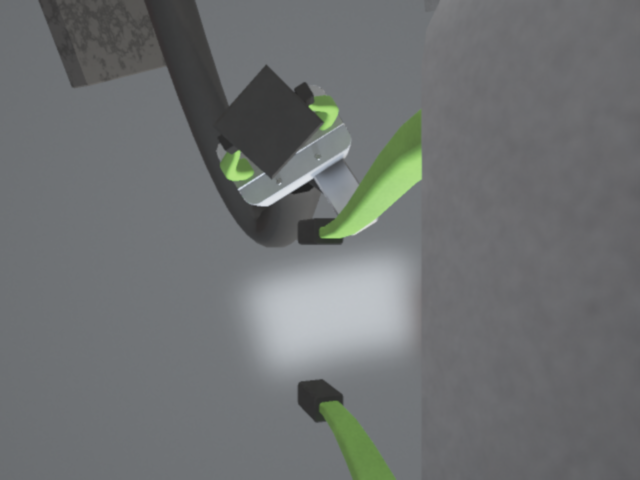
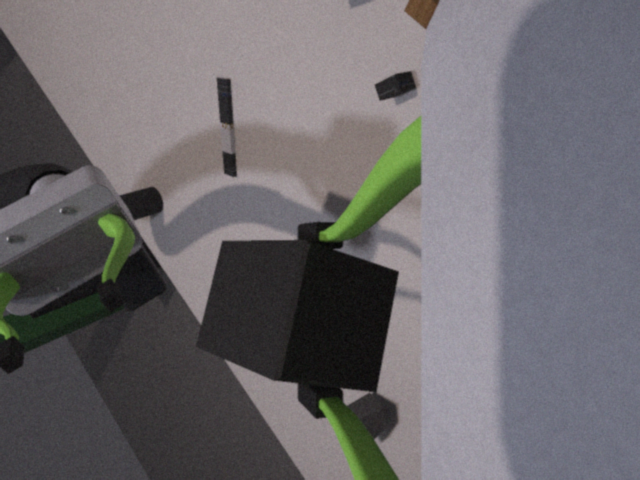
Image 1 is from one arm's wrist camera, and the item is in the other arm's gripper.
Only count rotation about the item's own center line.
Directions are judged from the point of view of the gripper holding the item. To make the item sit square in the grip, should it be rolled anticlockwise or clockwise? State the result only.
Anticlockwise
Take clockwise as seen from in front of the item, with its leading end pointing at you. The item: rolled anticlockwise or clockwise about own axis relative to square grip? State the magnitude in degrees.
15 degrees anticlockwise
